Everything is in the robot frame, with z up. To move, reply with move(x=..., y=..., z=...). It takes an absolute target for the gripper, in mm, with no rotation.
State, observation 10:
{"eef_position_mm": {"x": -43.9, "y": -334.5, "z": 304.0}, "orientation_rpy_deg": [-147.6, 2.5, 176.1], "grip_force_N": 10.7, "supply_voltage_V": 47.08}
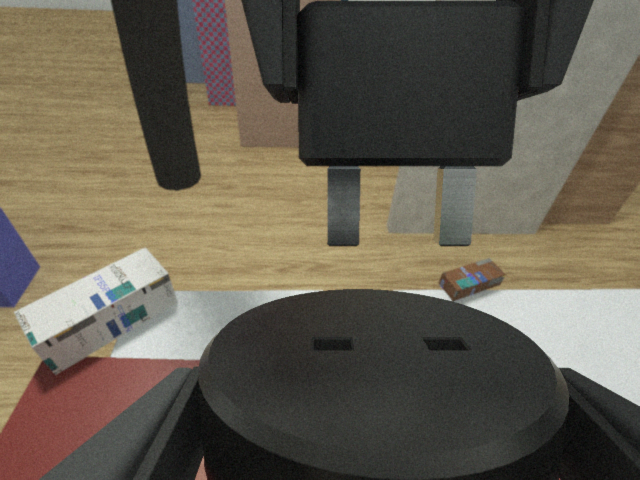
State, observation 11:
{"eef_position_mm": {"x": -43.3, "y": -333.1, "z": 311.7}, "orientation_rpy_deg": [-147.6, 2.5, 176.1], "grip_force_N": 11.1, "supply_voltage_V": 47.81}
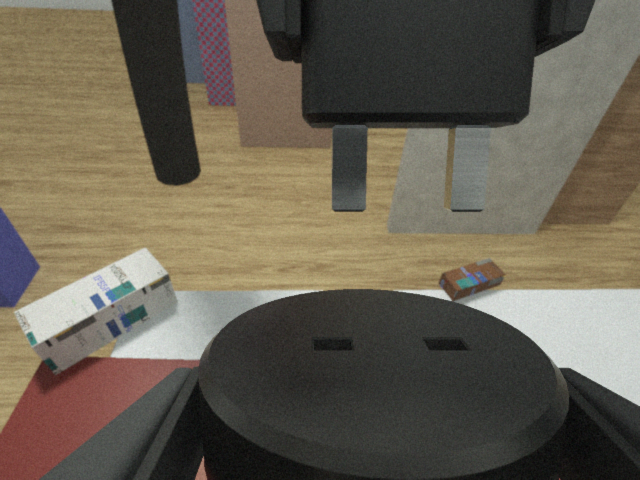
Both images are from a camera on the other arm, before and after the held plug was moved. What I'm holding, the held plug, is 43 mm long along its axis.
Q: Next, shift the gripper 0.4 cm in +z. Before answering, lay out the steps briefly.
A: Now at {"x": -43.3, "y": -333.1, "z": 311.7}
Move by {"x": 0.0, "y": 0.0, "z": 4.0}
x: -43.3 + 0.0 = -43.3
y: -333.1 + 0.0 = -333.1
z: 311.7 + 4.0 = 315.7
So: move(x=-43.3, y=-333.1, z=315.7)
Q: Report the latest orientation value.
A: [-147.6, 2.5, 176.1]
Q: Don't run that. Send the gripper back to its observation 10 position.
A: move(x=-43.9, y=-334.5, z=304.0)
